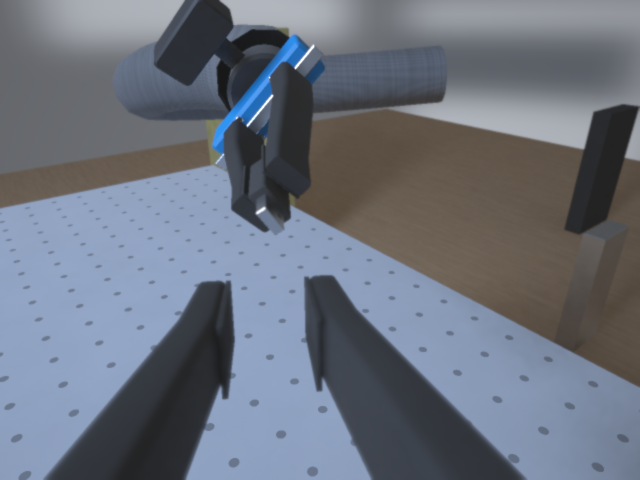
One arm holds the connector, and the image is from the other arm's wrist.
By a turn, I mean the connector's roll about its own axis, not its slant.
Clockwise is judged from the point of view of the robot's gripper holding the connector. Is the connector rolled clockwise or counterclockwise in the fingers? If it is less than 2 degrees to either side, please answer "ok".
Counterclockwise
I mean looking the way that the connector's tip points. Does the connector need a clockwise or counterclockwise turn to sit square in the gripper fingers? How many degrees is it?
13.8 degrees clockwise
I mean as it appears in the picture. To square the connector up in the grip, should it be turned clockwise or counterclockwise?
Counterclockwise
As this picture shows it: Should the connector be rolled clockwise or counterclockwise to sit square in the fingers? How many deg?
13.8 degrees counterclockwise
